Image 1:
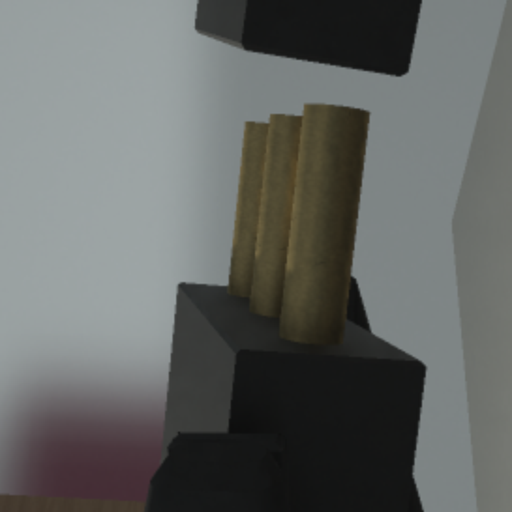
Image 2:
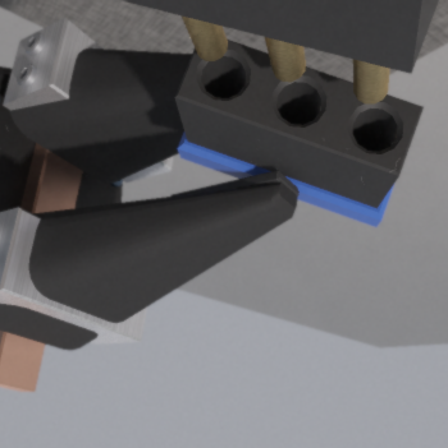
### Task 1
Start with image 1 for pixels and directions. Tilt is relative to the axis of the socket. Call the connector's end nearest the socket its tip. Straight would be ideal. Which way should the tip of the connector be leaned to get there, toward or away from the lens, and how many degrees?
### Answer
Toward the lens, 9.7°
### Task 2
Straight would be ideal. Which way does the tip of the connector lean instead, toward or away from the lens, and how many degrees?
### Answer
Away from the lens, 9.7°
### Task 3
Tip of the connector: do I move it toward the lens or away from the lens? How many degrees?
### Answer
Toward the lens, 9.7°
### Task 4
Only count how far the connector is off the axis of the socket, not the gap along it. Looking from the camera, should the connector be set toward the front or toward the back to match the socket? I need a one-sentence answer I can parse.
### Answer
It should be set toward the back.
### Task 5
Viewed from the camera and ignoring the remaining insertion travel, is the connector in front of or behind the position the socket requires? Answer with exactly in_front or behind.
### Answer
in_front
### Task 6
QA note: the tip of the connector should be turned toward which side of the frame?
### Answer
Right
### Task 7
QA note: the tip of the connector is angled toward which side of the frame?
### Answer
Left
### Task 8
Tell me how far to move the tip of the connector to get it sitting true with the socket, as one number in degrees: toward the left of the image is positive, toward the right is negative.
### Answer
-2.6°
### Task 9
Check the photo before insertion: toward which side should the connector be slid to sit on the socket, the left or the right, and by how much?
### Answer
The left, 2 mm
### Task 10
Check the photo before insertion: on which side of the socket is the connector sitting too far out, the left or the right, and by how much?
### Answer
The right, 2 mm
